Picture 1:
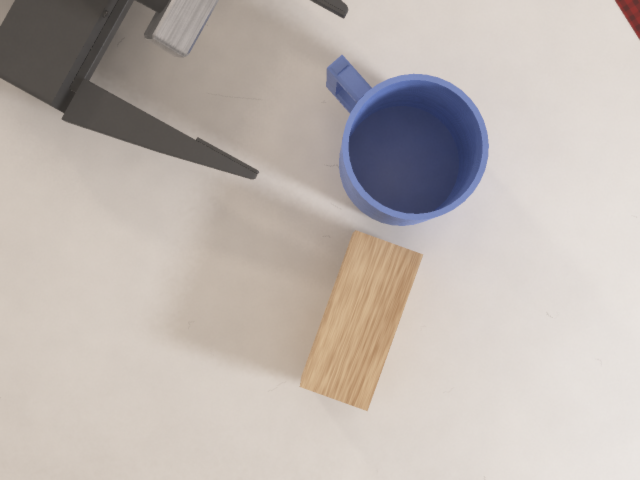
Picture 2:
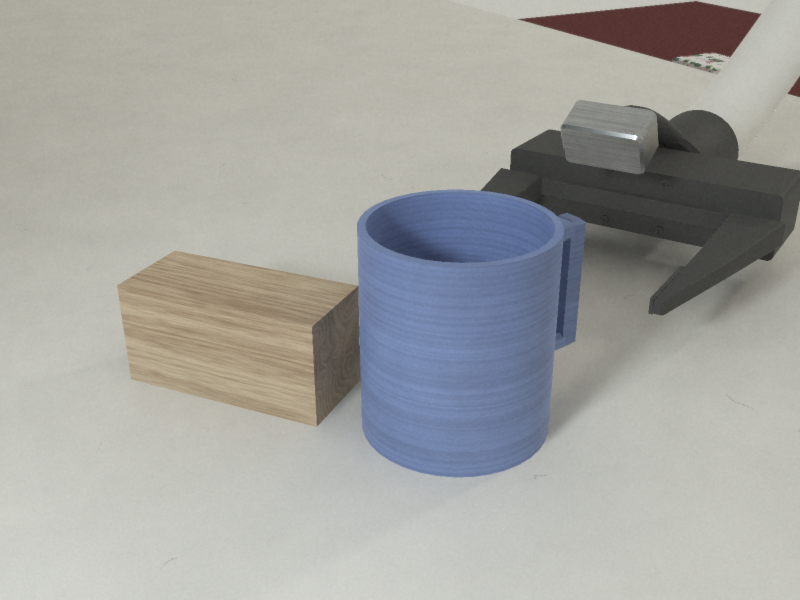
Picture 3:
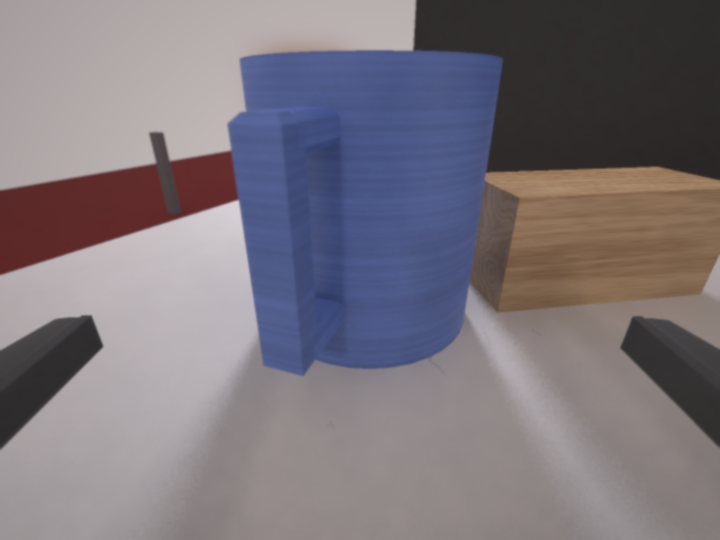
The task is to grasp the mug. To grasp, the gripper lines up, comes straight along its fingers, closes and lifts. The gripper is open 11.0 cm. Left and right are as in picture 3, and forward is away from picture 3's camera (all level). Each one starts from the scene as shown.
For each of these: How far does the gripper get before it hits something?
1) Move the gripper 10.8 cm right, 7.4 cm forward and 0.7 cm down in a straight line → About 3.6 cm
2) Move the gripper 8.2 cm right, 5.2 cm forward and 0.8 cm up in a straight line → About 3.4 cm
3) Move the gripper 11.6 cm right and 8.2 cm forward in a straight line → About 3.6 cm
